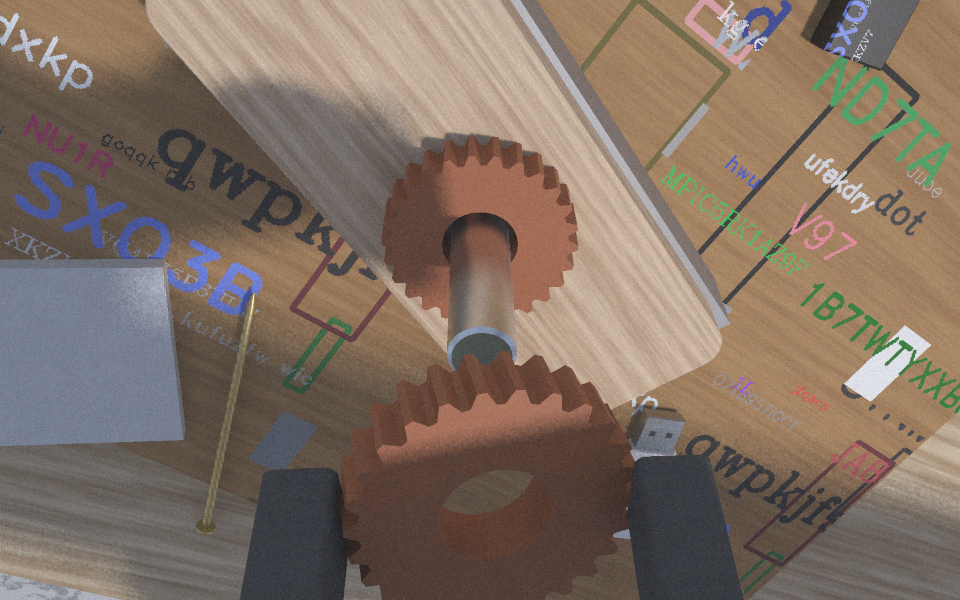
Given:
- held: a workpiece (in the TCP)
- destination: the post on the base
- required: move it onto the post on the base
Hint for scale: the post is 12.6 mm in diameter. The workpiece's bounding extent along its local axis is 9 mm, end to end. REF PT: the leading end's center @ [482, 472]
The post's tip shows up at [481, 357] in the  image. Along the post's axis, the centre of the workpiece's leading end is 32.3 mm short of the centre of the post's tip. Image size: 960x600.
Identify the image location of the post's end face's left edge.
[451, 357]
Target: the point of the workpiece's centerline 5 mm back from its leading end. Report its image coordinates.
[489, 495]
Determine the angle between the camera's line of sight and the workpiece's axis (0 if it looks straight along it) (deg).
42
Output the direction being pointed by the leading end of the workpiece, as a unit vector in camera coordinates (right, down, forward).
[-0.20, -0.48, 0.85]
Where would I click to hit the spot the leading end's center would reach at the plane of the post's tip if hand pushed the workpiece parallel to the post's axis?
[480, 337]
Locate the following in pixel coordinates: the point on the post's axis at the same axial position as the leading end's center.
[484, 493]
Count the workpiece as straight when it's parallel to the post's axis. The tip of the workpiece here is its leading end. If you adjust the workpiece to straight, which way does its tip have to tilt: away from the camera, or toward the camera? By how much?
Toward the camera, 6 degrees
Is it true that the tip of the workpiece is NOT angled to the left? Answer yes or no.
no
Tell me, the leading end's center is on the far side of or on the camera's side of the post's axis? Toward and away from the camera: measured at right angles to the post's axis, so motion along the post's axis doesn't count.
Camera's side
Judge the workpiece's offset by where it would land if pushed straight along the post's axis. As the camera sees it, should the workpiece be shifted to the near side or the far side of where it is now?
the far side
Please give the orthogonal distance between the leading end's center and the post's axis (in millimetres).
4.6
